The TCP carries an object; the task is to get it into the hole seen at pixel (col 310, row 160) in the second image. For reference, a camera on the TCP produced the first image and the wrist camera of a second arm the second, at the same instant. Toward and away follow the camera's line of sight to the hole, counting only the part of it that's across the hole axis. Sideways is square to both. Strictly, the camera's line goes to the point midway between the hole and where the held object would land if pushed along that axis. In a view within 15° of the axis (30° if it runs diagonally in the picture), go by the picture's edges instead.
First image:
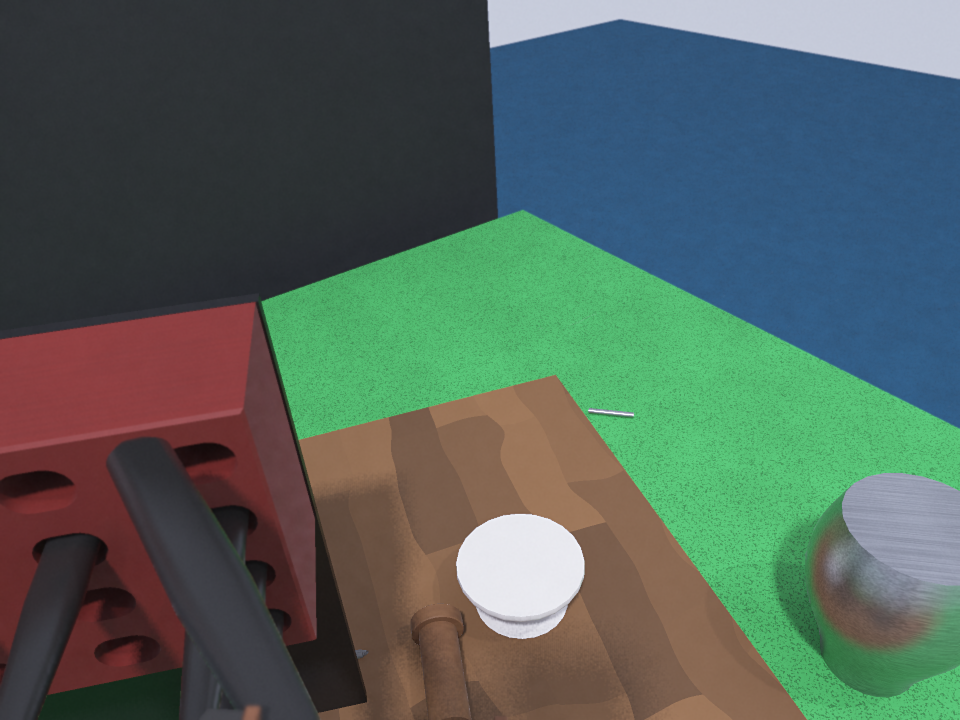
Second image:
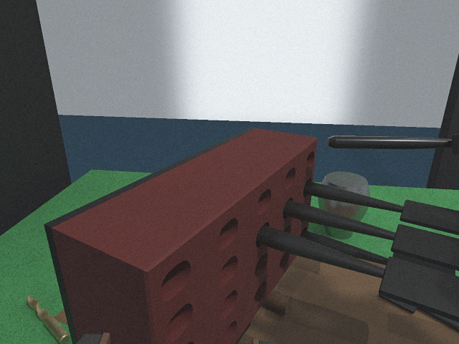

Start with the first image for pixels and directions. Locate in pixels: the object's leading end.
[134, 448]
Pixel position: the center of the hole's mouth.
[199, 464]
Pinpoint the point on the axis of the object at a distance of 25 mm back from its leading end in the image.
[169, 511]
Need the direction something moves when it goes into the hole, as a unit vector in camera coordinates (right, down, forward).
[-0.19, -0.56, 0.81]
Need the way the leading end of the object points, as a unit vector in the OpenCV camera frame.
[-0.60, -0.42, 0.68]
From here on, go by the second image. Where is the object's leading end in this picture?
[327, 141]
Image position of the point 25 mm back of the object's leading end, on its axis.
[365, 142]
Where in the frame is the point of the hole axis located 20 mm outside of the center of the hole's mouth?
[336, 166]
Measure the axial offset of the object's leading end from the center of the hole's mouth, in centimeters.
1.34
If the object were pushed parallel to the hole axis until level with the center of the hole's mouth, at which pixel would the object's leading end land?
[309, 139]
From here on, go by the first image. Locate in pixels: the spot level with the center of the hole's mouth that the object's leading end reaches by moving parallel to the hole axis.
[145, 410]
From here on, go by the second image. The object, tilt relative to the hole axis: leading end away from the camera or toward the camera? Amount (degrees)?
24 deg toward
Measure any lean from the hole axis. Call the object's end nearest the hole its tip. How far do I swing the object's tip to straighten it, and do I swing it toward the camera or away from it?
24°, away from the camera
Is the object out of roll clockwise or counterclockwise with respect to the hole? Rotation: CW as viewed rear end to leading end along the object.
Clockwise
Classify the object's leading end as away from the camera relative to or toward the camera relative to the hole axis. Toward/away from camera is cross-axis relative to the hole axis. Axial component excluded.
Toward
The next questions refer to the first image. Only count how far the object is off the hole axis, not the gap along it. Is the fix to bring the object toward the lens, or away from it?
Away from the lens, 14.0 mm.
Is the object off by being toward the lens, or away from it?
Toward the lens, 14.0 mm.
